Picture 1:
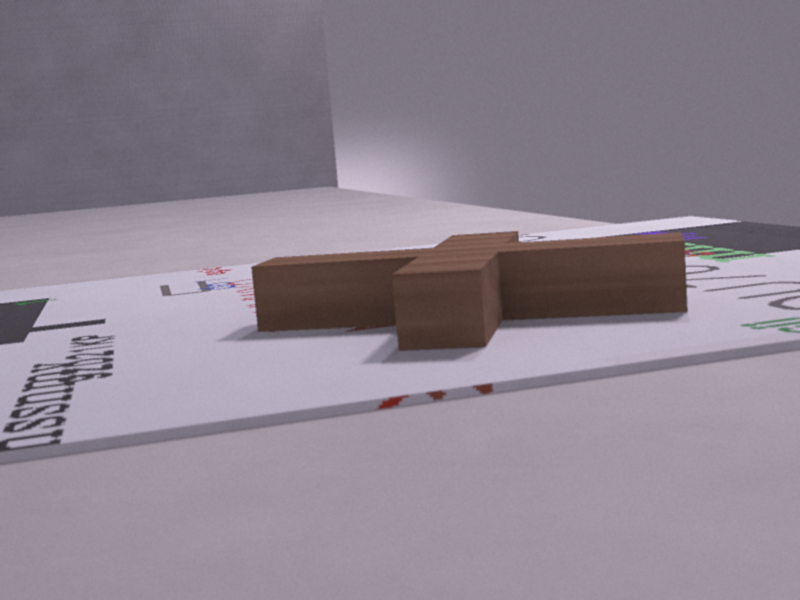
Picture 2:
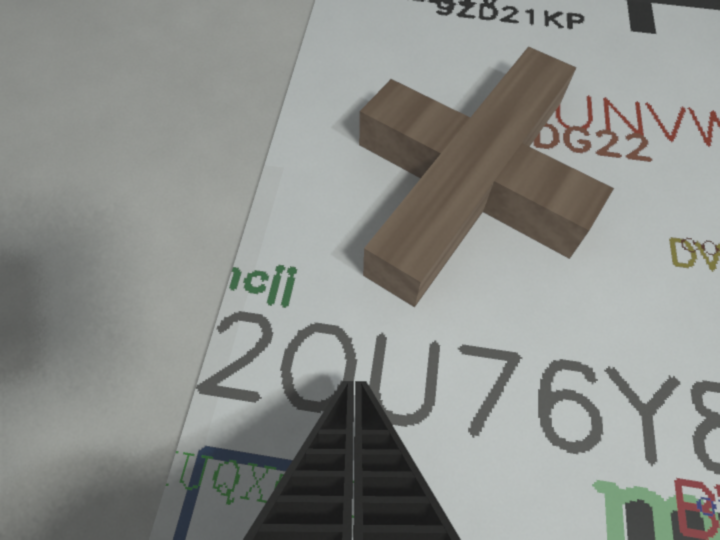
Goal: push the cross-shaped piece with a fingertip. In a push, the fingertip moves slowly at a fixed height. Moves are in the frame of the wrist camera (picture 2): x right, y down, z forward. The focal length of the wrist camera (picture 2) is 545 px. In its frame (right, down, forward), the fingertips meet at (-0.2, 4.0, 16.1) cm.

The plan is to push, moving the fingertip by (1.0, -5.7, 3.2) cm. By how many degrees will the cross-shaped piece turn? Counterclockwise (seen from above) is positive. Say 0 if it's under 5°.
-11

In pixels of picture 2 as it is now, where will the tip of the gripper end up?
(384, 219)

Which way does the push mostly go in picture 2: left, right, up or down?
up

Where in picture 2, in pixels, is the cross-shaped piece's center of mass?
(476, 165)

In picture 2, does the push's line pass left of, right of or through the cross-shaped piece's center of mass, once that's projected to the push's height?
Left of it

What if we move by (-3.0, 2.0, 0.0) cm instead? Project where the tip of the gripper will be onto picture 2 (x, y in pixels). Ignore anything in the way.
(252, 472)
